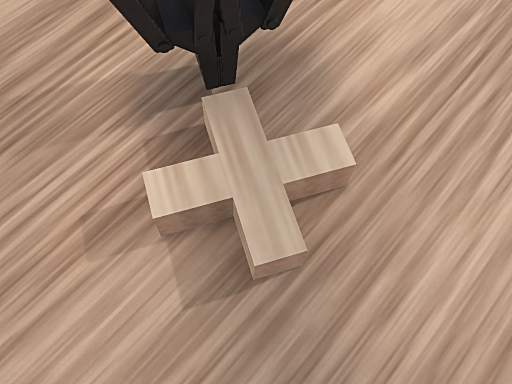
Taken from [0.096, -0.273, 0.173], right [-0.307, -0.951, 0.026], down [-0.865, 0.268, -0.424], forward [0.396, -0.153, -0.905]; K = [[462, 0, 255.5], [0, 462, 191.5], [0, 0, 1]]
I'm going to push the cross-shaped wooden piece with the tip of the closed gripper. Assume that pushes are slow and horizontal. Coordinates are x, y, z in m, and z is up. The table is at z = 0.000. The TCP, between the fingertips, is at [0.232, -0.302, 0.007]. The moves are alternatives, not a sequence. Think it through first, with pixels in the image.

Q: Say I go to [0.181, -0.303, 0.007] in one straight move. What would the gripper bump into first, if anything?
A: Path of the gripper's tip: [214, 68] to [251, 164]
Height above the table: 0.007 m to 0.007 m
After 0.012 m, a finger hits the cross-shaped wooden piece at [226, 108].
Answer: The cross-shaped wooden piece

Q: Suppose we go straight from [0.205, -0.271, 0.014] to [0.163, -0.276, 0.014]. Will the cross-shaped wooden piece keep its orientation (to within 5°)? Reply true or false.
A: Center of mass: [250, 179]
Path: [158, 125] to [196, 214]
Looking along the push, its line passes 0.025 m right of the center of mass.
Pushing on the right turns it counterclockwise.
Answer: false

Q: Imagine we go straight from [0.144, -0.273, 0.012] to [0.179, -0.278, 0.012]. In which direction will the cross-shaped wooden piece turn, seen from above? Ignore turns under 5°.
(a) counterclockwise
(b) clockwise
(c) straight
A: Center of mass: [250, 179]
Path: [204, 265] to [192, 179]
Looking along the push, its line passes 0.022 m left of the center of mass.
Pushing on the left turns it clockwise.
Answer: b
